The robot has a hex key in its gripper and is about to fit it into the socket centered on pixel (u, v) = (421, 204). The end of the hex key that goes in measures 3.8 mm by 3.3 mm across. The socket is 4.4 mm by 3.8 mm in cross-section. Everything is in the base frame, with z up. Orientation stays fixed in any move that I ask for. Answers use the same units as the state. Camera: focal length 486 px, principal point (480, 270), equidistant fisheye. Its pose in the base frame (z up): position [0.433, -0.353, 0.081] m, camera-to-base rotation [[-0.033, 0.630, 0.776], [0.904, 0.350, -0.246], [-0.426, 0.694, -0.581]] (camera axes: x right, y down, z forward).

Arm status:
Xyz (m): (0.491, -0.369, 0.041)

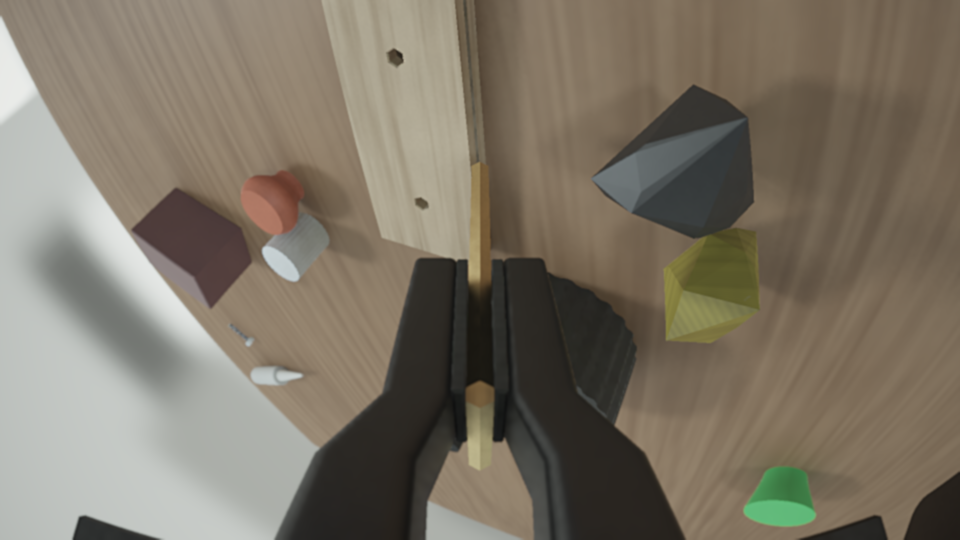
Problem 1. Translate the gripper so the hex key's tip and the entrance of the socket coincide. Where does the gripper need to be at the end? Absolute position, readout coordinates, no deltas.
(0.517, -0.389, 0.031)
